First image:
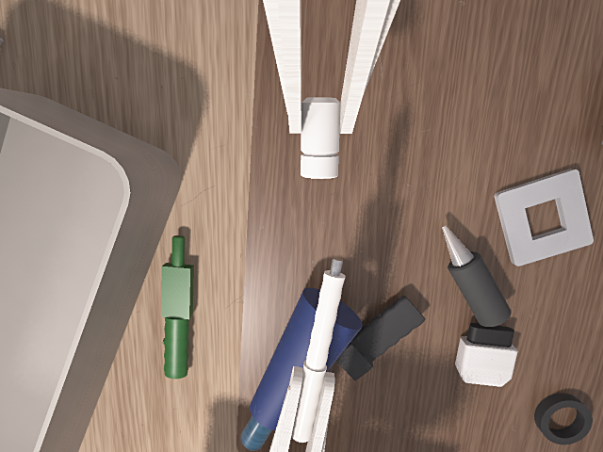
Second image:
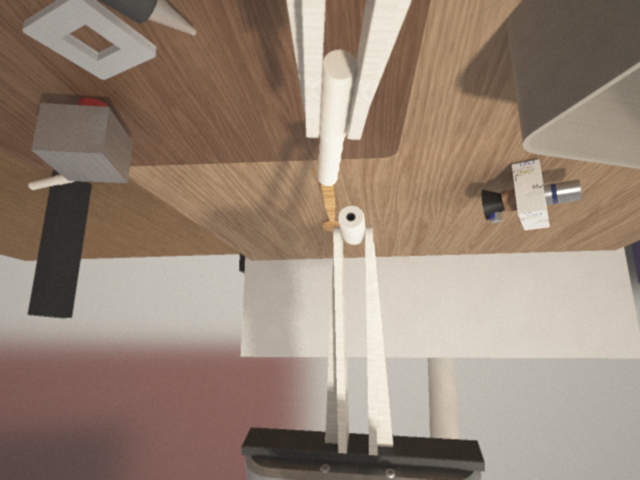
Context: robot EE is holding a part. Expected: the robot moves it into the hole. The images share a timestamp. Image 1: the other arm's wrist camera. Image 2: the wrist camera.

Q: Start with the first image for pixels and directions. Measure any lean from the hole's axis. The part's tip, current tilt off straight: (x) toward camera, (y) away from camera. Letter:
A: y
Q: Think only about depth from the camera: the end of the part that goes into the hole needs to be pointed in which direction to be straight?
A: Toward the camera
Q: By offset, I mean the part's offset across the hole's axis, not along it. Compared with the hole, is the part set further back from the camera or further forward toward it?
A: Further back
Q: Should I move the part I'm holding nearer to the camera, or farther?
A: I should move it nearer.
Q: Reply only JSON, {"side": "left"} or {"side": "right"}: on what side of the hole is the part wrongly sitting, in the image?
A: {"side": "right"}
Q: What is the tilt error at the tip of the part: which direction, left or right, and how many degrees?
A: Right, 10°
